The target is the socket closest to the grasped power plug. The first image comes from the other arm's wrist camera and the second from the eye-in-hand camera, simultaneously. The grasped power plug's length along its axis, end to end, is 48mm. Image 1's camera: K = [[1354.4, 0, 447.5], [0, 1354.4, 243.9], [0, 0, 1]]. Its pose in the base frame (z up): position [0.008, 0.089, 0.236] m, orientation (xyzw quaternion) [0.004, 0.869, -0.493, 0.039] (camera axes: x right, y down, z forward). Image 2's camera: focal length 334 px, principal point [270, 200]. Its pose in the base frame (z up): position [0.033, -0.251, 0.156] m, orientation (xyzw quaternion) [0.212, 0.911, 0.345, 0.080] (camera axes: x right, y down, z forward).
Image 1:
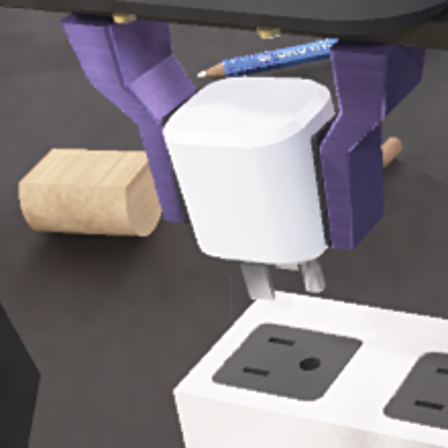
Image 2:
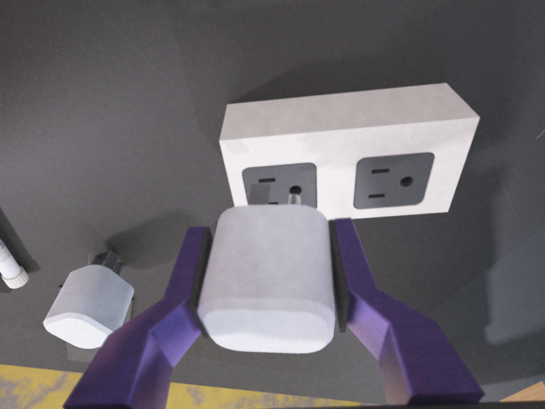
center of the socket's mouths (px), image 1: [288, 359]
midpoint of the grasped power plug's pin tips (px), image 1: [295, 285]
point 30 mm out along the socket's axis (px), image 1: [270, 251]
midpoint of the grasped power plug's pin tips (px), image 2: [277, 197]
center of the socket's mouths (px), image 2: [281, 191]
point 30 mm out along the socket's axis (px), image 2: [283, 248]
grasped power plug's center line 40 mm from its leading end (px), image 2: [269, 302]
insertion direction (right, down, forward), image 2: [0.00, -0.66, 0.75]
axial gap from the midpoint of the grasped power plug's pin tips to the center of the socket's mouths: 15 mm
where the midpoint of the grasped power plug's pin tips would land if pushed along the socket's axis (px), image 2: [276, 172]
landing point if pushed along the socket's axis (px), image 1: [303, 336]
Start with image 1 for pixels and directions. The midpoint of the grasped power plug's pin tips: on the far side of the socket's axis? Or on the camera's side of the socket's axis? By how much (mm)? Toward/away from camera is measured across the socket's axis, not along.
far side, 9 mm
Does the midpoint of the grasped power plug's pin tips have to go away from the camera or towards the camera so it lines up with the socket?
towards
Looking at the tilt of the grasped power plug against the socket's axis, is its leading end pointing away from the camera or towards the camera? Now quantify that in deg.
away, 1 degree
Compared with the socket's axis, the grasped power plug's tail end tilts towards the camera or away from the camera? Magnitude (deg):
towards, 1 degree
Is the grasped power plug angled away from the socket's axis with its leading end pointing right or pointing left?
right
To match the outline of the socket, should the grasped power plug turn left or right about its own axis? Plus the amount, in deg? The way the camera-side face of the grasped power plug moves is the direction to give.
right, 1 degree
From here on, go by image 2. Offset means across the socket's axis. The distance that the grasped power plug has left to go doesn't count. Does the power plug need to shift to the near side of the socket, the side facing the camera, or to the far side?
far
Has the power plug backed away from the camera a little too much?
No
